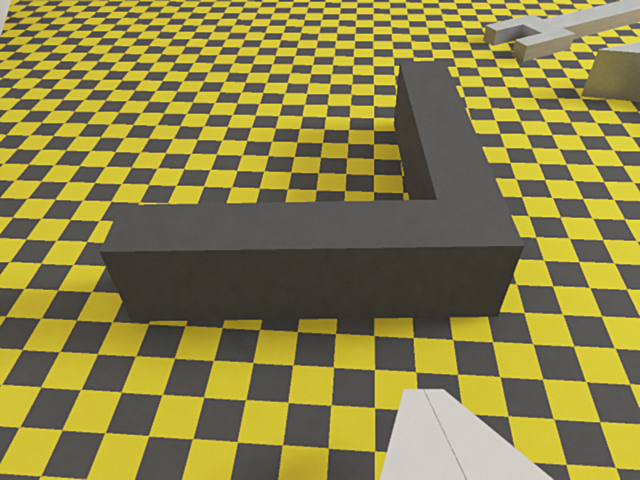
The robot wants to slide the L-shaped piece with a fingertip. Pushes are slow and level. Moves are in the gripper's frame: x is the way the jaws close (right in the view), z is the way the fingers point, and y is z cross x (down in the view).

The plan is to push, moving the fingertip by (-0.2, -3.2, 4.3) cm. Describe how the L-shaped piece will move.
It slides along with almost no turn.

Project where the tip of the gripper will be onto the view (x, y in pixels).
(391, 242)

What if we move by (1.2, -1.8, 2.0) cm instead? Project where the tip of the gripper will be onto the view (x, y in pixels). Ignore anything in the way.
(455, 303)

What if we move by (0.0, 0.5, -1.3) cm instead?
(433, 450)

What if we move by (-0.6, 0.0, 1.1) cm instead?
(390, 381)
